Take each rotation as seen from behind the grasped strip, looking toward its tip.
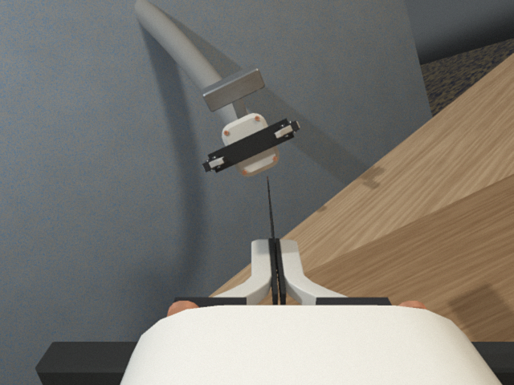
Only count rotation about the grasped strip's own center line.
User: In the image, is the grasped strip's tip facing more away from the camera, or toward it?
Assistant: away
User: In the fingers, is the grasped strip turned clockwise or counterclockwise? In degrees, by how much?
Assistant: counterclockwise, 5 degrees
